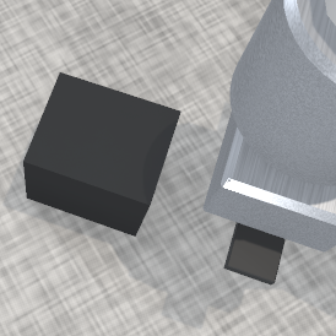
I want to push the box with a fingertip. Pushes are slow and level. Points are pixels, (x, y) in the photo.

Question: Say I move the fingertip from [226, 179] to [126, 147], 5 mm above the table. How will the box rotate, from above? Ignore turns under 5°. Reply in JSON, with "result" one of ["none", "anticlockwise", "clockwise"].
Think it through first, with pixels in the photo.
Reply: In the photo, it goes mostly left.
The center of mass is at [99, 157]. Projected to the push's height, it's at [96, 172].
The push's line passes above the center of mass.
Pushing left, above the center of mass, turns it counterclockwise.
Answer: {"result": "anticlockwise"}
